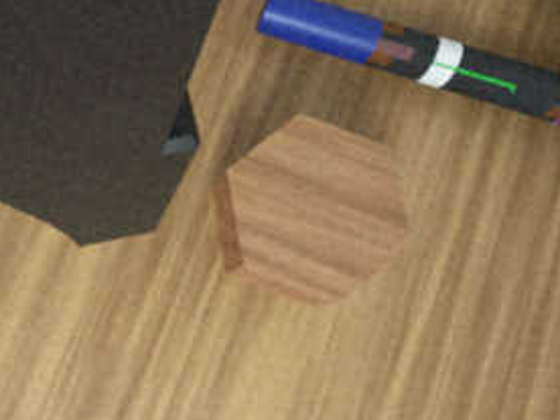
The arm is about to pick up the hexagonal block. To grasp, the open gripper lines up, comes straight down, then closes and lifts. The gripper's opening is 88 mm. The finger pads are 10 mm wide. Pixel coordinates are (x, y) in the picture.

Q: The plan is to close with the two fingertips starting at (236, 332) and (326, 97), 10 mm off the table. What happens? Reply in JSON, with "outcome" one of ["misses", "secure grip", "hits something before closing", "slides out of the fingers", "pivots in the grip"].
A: {"outcome": "secure grip"}
